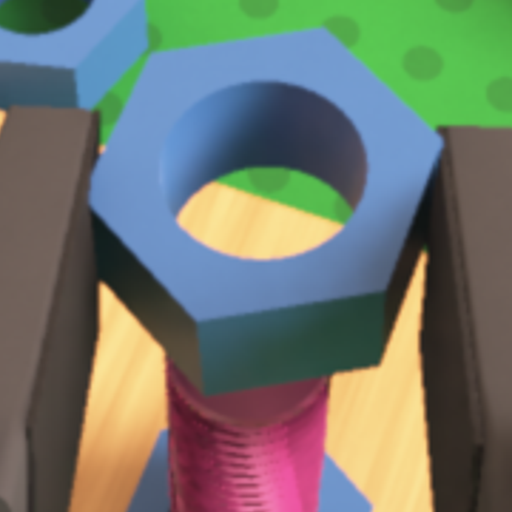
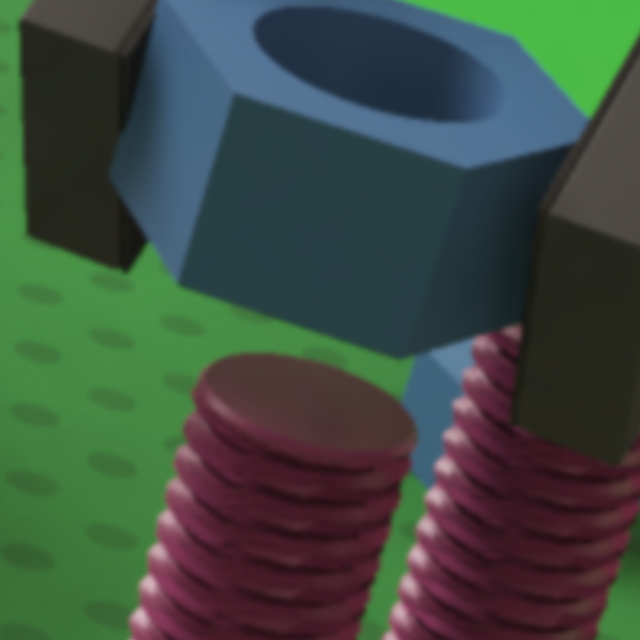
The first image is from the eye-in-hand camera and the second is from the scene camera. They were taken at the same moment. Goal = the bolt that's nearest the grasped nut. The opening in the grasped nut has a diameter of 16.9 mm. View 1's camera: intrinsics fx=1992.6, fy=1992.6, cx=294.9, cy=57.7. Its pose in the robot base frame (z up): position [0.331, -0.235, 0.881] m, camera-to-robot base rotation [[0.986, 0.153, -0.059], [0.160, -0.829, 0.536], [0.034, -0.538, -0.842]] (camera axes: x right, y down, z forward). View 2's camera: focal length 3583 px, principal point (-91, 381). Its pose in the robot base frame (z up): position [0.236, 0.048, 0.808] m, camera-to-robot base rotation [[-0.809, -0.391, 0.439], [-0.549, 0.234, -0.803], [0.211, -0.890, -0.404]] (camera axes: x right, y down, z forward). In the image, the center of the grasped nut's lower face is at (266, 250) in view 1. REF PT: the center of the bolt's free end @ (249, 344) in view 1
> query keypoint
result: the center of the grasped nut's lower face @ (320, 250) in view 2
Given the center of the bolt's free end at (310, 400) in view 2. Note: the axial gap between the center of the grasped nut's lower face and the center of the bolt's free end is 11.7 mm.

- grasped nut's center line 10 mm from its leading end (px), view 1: (264, 190)
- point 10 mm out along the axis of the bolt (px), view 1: (251, 296)
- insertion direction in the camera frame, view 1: [-0.03, 0.54, 0.84]
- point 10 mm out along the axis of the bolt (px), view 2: (348, 266)
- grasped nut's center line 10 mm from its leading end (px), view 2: (364, 113)
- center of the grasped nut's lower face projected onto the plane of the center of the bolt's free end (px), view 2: (275, 409)
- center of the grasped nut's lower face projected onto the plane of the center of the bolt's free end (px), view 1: (263, 308)
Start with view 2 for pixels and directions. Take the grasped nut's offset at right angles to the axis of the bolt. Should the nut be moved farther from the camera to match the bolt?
Yes
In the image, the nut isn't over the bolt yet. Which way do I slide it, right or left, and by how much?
Right, 2 mm
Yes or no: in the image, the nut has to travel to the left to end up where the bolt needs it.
No
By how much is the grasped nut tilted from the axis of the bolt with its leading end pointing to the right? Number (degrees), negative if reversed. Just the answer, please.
-1.7
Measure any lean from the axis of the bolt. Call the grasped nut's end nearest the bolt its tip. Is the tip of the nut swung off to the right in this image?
No.
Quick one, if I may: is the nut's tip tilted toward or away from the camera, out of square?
Away
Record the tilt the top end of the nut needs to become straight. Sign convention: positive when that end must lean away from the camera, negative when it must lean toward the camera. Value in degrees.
3.0°
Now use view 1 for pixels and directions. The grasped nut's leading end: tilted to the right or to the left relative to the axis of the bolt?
right
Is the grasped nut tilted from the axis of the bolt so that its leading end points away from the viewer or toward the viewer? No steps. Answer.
toward
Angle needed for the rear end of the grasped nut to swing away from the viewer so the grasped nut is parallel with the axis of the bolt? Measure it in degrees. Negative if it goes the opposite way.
-2.5
